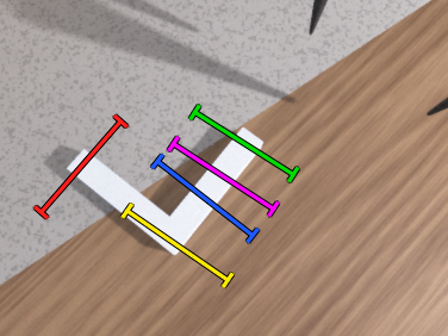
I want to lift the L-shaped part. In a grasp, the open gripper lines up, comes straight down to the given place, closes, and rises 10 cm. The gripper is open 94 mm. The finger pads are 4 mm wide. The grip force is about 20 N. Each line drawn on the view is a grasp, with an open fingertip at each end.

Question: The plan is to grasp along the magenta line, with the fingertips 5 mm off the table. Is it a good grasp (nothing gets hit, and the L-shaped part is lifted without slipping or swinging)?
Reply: Yes
